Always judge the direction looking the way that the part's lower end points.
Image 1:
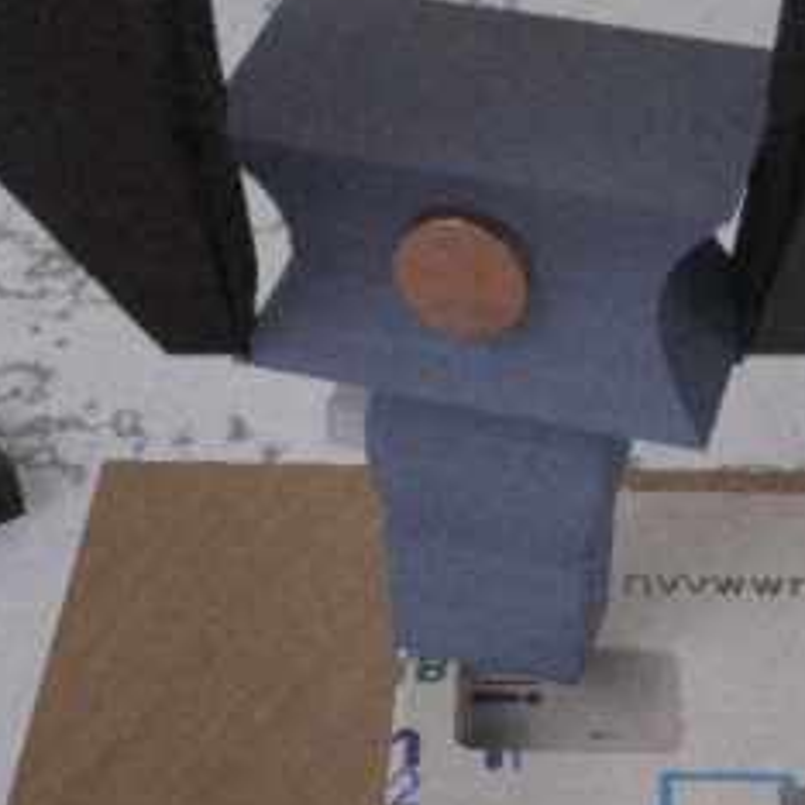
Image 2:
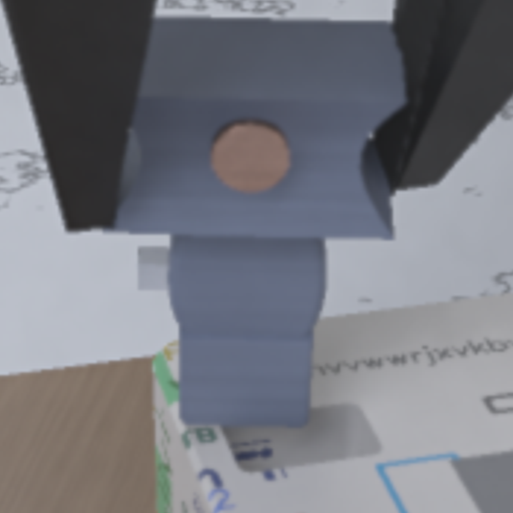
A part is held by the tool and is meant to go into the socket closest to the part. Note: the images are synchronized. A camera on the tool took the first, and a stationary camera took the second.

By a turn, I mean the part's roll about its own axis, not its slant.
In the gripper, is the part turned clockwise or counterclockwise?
Clockwise
